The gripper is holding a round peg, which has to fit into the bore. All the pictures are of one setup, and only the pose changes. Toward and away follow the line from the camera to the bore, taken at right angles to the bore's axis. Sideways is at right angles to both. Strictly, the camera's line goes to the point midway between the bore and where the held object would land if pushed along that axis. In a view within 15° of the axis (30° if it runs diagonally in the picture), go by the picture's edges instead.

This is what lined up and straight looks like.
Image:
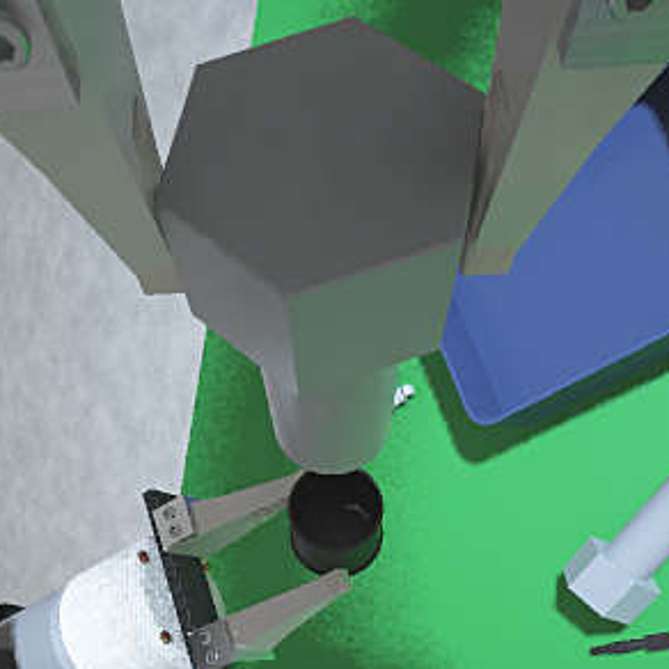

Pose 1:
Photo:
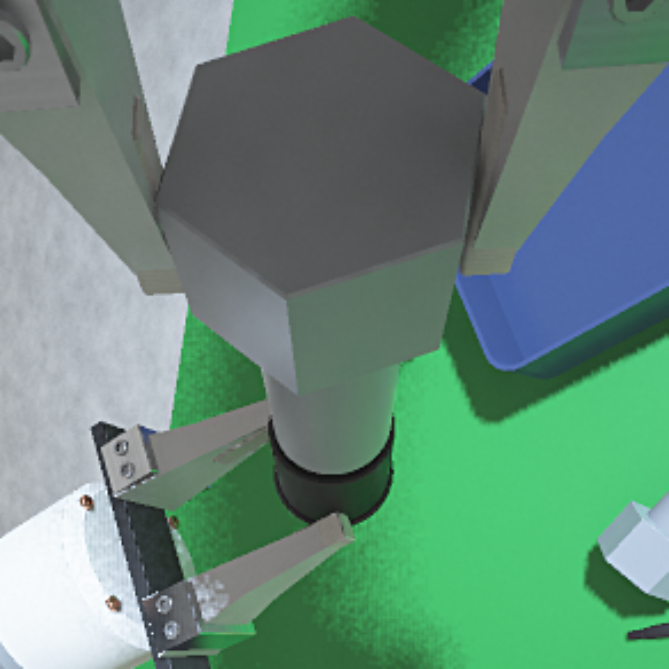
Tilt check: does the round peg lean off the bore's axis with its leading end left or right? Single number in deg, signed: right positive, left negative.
0

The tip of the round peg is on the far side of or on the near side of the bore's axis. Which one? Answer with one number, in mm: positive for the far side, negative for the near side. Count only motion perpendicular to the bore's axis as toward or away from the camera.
+0.1

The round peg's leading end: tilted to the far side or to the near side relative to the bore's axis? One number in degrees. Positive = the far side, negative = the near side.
0

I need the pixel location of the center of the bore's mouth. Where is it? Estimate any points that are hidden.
(331, 425)

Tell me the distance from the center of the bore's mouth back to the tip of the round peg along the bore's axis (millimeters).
1.2 mm

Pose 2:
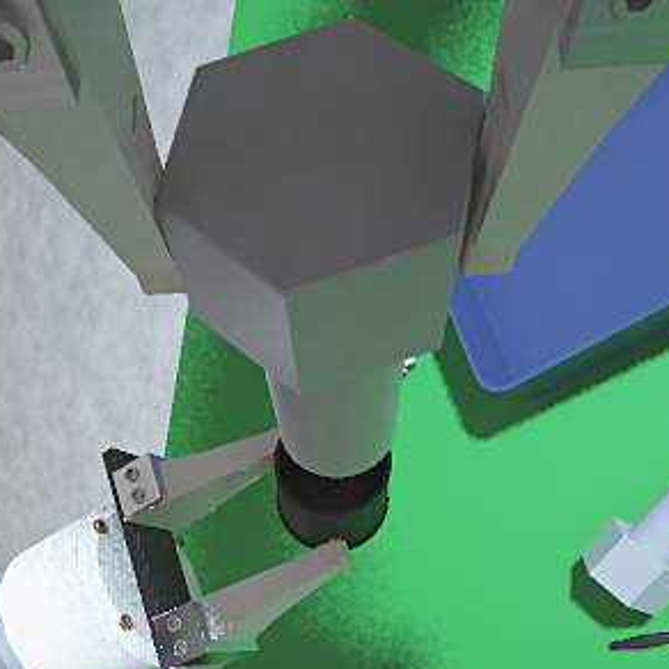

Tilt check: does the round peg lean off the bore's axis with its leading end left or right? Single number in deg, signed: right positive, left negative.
+2

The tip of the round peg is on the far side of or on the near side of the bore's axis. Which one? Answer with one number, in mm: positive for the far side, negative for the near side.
+2.2

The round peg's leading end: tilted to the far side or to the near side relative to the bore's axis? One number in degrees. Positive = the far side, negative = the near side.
-1

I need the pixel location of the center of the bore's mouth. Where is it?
(332, 459)

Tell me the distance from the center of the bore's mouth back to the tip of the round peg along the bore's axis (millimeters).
16.9 mm

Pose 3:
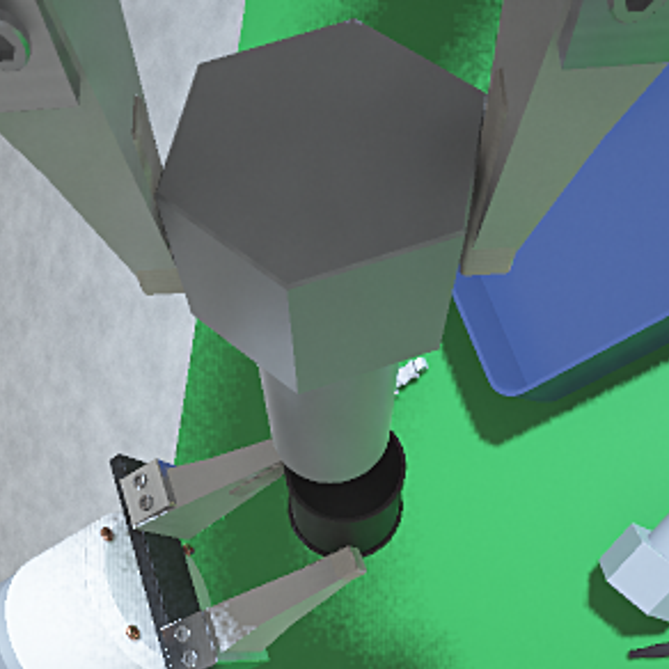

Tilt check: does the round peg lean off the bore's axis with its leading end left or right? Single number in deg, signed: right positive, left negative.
0

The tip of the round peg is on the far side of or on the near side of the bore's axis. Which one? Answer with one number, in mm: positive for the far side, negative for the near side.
+4.2

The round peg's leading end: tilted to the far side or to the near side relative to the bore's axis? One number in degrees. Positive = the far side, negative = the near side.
-2

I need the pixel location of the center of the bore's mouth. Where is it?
(344, 464)

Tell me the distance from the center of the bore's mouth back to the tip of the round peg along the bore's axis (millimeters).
12.0 mm

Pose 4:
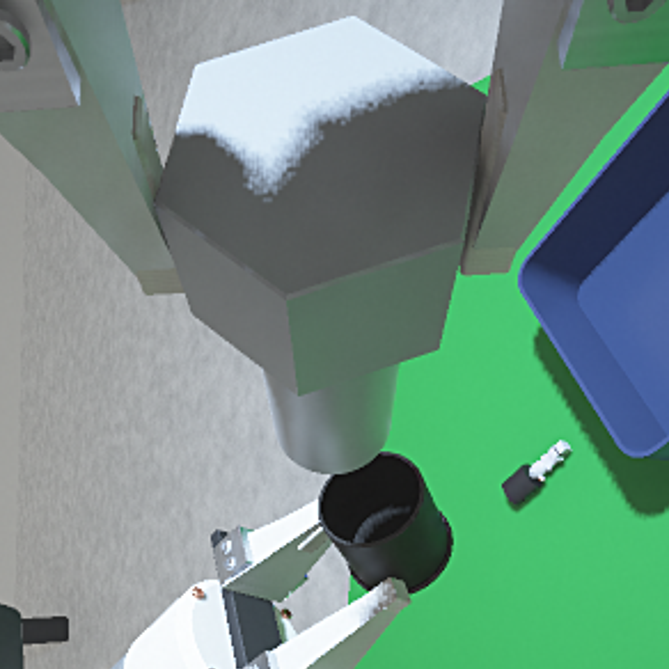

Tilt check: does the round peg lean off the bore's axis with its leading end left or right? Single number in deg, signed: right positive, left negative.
-12

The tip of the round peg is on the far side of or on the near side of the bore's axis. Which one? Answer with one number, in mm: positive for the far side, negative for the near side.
+1.8

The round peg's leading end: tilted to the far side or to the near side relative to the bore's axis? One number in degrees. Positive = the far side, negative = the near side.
+20

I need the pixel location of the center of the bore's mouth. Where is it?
(369, 497)

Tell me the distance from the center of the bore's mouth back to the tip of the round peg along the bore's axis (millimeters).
33.6 mm

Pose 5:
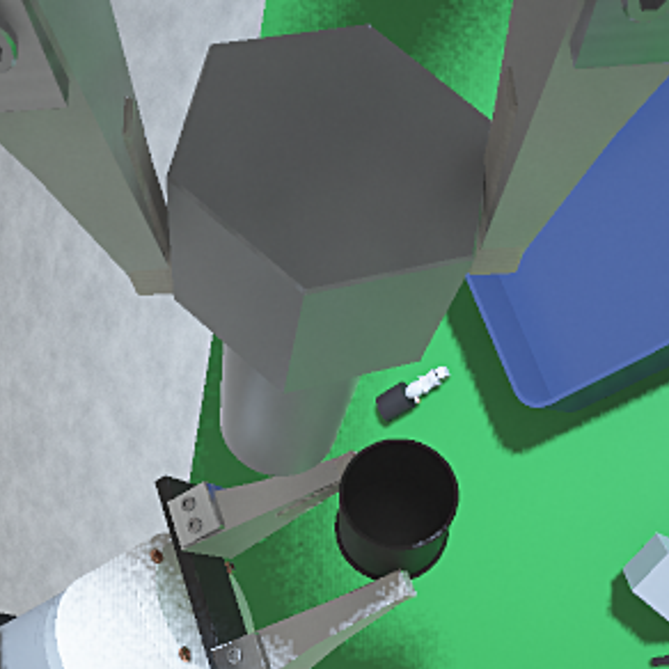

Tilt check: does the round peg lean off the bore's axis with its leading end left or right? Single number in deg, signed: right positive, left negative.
-11

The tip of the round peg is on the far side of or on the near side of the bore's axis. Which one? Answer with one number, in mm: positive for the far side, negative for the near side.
+12.1

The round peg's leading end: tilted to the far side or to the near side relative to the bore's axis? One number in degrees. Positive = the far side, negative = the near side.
-1

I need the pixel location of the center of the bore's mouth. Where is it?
(398, 492)

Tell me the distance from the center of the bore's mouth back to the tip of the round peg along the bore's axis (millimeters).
19.7 mm
